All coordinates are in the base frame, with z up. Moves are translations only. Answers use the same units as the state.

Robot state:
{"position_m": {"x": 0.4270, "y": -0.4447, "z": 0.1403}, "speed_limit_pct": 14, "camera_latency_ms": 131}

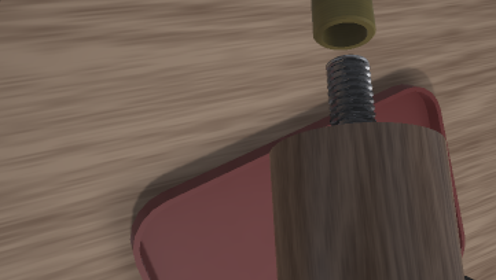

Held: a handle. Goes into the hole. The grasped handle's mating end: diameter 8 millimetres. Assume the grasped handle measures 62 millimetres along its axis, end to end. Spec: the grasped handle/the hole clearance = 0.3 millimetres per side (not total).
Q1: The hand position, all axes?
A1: {"x": 0.4270, "y": -0.4447, "z": 0.1403}
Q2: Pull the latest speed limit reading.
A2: 14%
